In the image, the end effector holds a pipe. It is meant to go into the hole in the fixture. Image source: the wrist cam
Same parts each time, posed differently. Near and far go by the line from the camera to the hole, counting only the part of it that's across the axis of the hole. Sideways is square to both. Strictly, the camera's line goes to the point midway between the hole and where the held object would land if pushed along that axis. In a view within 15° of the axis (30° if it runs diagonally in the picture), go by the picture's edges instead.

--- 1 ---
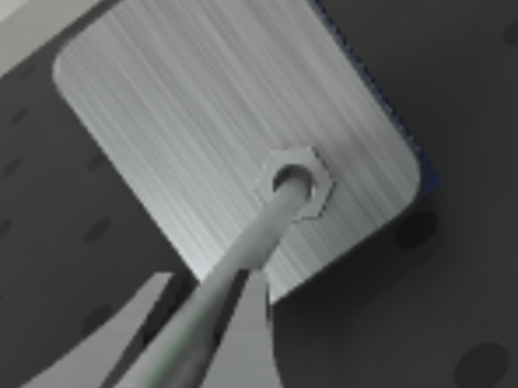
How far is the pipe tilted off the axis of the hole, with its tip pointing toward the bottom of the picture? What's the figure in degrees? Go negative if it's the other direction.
-6
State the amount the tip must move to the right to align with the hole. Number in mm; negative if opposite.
-0.1

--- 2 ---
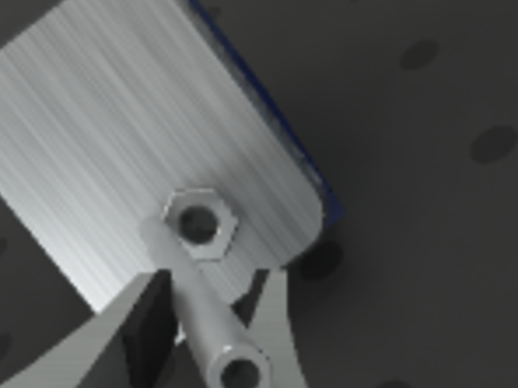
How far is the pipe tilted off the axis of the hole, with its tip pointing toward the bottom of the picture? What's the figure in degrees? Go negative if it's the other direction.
1
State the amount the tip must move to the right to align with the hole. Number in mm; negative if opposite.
9.6

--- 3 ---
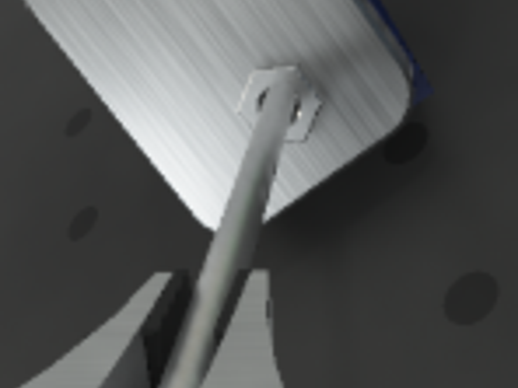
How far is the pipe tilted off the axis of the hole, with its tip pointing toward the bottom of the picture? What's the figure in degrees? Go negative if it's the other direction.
-10
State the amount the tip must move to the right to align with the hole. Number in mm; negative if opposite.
-0.9

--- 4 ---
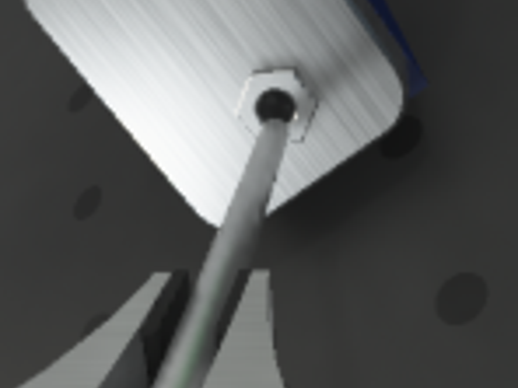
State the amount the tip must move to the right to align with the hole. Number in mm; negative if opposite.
-2.2

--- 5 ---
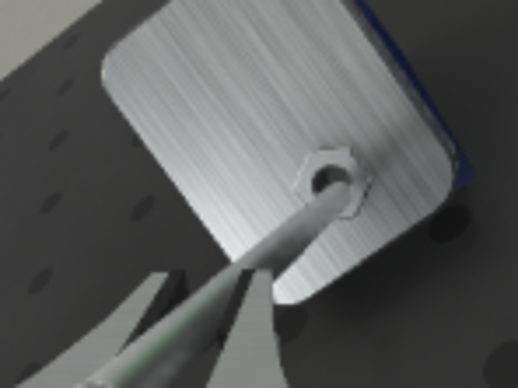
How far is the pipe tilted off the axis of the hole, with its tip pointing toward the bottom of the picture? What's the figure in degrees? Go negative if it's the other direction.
-2
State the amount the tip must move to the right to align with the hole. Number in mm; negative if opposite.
-3.0

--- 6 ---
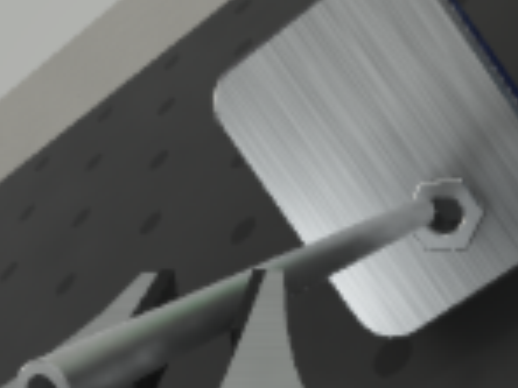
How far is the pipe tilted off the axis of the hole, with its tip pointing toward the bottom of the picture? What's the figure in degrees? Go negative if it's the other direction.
-1
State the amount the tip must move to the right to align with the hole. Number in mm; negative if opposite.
4.1

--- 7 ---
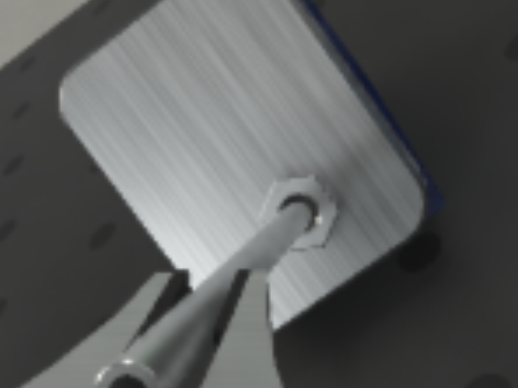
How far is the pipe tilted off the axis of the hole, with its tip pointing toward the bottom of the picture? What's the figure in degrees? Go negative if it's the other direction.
0
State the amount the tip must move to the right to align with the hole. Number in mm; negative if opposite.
0.0

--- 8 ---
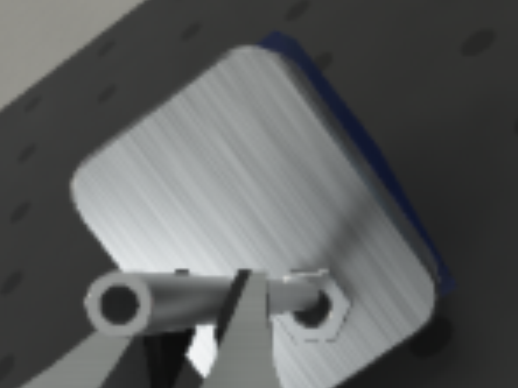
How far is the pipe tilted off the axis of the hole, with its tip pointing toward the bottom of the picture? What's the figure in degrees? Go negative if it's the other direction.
12
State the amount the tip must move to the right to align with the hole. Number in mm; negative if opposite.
1.2
